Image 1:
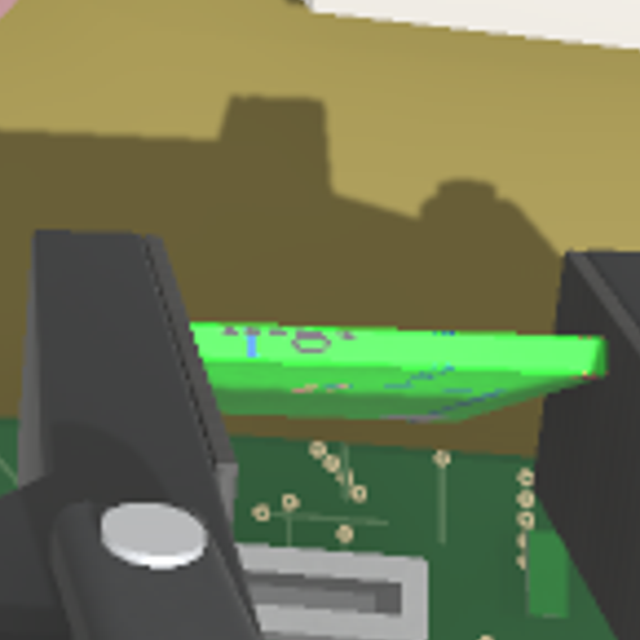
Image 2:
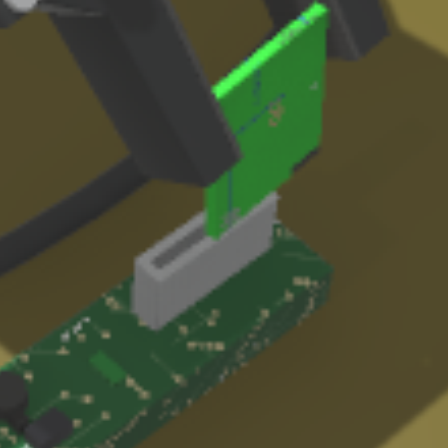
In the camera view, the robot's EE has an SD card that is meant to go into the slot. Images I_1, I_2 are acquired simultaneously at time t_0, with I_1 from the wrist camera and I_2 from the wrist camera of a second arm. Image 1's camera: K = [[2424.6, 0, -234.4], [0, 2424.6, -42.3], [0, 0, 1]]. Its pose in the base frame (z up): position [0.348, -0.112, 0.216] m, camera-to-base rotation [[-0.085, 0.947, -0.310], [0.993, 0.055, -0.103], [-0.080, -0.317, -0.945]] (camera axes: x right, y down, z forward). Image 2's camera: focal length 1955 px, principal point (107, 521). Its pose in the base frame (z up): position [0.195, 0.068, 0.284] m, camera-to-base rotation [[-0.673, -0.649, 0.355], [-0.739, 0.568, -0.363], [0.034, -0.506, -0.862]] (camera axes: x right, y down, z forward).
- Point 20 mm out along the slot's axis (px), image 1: (267, 564)
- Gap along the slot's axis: 19.7 mm
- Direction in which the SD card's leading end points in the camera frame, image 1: [0.00, 0.27, 0.96]
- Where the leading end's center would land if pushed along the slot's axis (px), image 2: (251, 269)
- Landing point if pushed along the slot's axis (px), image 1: (248, 437)
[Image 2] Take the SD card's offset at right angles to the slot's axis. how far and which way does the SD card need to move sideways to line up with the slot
8.2 mm left
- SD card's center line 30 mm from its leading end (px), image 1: (385, 351)
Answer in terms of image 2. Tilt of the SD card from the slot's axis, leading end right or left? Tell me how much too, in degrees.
Right, 5 degrees
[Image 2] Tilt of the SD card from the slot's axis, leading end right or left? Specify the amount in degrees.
Right, 5 degrees
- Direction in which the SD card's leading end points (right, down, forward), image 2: [0.06, 0.49, 0.87]
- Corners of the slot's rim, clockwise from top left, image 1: (75, 556), (401, 582), (401, 615), (73, 589)
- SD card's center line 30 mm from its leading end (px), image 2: (266, 61)
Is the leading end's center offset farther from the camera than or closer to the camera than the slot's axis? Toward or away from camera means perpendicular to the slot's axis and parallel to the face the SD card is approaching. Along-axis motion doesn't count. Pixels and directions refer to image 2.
Closer
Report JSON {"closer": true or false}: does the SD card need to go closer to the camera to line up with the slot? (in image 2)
{"closer": false}
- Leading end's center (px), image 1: (278, 400)
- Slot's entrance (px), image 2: (207, 227)
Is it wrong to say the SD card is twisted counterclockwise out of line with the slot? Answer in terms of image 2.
No
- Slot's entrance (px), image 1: (236, 585)
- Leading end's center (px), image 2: (263, 192)
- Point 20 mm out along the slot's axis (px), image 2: (217, 148)
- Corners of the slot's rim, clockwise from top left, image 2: (150, 261), (254, 187), (263, 195), (159, 269)
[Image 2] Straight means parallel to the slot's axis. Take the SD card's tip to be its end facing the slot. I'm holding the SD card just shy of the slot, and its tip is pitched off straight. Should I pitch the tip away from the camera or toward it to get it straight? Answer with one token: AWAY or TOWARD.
TOWARD
